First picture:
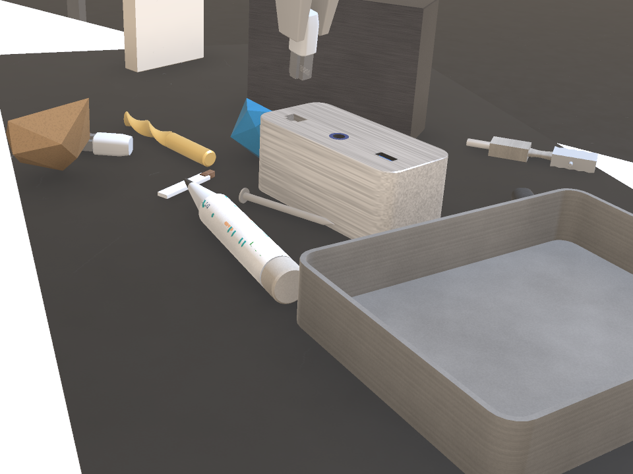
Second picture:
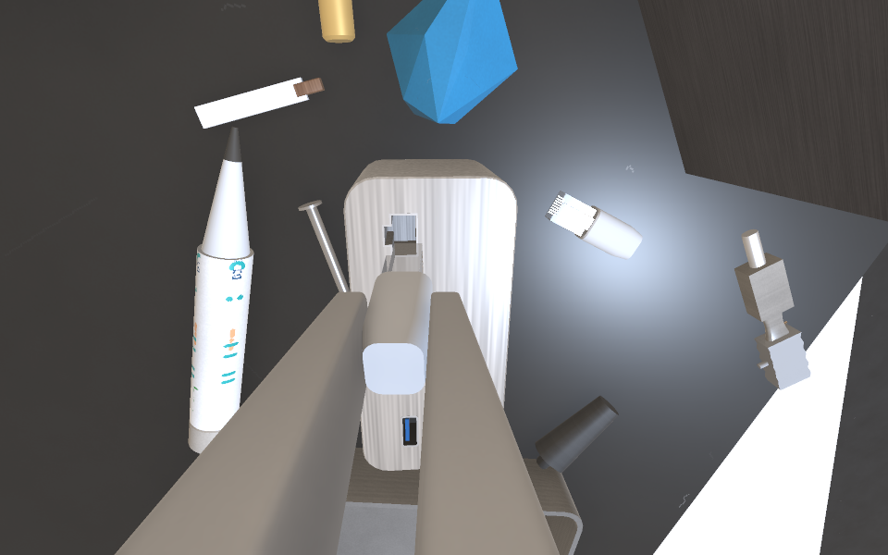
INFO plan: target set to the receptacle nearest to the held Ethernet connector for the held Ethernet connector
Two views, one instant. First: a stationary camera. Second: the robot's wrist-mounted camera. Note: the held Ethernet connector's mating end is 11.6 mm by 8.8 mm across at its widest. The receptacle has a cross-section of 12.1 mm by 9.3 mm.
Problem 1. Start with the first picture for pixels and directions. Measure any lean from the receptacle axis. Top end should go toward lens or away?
away
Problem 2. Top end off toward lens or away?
toward
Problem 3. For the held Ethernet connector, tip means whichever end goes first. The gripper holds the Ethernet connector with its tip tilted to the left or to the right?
The tip is tilted to the left.
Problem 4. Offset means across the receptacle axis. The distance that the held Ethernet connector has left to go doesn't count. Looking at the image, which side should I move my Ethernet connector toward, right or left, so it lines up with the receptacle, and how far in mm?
Left, 1.2 mm
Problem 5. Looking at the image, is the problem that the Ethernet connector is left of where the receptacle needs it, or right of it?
It's right of it.
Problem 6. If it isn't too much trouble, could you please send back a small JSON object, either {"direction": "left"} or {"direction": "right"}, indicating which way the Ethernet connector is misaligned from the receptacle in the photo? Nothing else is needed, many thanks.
{"direction": "right"}
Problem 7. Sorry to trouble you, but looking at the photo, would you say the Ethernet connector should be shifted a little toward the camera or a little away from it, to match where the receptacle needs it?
toward
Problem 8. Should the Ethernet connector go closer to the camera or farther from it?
Closer
